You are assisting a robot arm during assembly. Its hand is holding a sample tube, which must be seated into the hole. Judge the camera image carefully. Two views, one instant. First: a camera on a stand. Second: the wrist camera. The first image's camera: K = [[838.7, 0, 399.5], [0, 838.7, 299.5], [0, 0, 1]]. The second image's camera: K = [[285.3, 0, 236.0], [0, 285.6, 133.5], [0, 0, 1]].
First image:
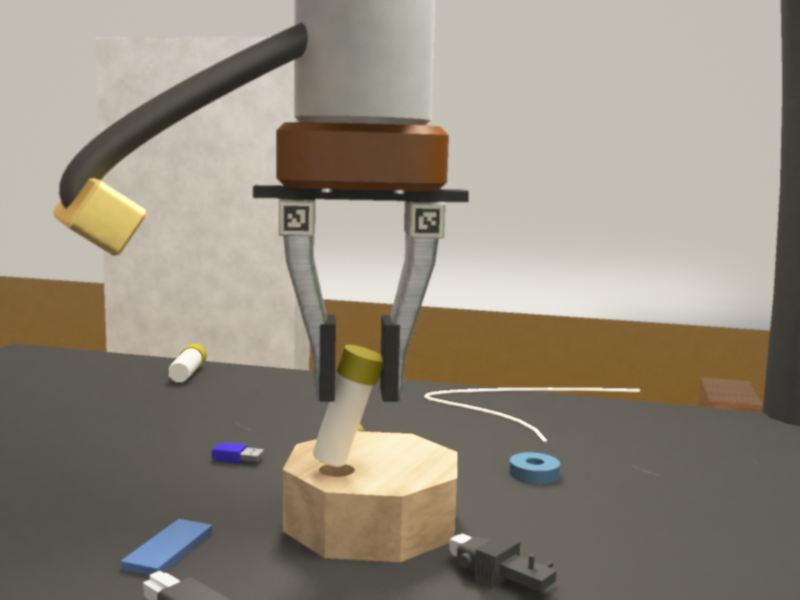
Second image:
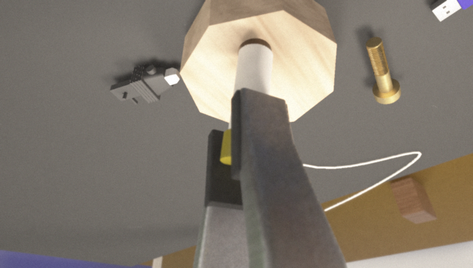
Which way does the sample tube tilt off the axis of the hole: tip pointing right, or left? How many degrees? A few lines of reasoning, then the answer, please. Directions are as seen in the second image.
Tip at (255, 53)
10 mm back along its center line: (254, 69)
If it were straight, that would be at (256, 66)
The difference has a component of 3.1 px left
At about 1.95 px/mm, that's 3.1 / 1.95 = 1.6 mm
Its tail end leans asin(1.6 / 10) = 9° that way, so its tip points right
Answer: 9 degrees right
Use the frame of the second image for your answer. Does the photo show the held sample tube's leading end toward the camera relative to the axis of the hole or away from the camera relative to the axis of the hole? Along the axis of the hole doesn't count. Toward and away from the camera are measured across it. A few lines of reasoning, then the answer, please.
The second image: tip at (255, 53), hole at (254, 52)
The first image: tip at (328, 459), hole at (337, 469)
Let g be the gap along the axis, d the offset away from the second image's camera, and s the offset to the right in the second image
s ≈ 0.7 mm
In the second image it looks 0.5 mm out along the axis: 0.63 g + 0.77 d = 0.5
In the first image it looks 5.6 mm out along the axis: 0.93 g + 0.19 d + 0.32 s = 5.6
Solving: g = 6.8 mm, d = -4.9 mm
Answer: Toward
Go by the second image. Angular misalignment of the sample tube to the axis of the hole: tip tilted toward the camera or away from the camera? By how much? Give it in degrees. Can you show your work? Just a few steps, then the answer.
Tip at (255, 53)
10 mm back along its center line: (254, 69)
If it were straight, that would be at (256, 66)
The difference has a component of 3.8 px away from the camera
At about 1.47 px/mm, that's 3.8 / 1.47 = 2.6 mm
Its tail end leans asin(2.6 / 10) = 15° that way, so its tip points toward the camera
Answer: 15 degrees toward
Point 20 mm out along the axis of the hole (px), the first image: (337, 433)
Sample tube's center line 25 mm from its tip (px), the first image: (343, 415)
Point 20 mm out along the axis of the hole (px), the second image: (256, 77)
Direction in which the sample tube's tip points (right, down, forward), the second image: [0.12, -0.94, 0.32]
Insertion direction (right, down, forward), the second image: [-0.01, -0.82, 0.57]
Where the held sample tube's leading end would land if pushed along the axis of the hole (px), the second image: (255, 45)
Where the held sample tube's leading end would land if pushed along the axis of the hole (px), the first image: (328, 471)
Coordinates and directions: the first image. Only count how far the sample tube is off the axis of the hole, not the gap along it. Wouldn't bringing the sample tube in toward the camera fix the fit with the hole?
No
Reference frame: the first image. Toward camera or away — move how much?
1.9 mm away from the camera.
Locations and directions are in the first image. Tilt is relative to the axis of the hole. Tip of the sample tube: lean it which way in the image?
Right
